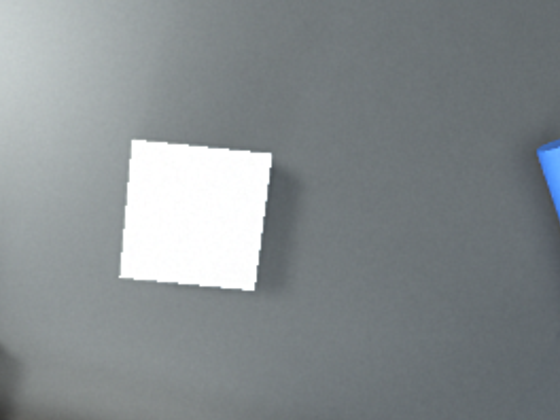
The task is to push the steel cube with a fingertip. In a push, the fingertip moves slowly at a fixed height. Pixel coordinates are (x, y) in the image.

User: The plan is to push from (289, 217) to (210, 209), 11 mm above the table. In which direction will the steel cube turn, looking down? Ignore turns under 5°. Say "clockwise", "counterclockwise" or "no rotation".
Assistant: no rotation
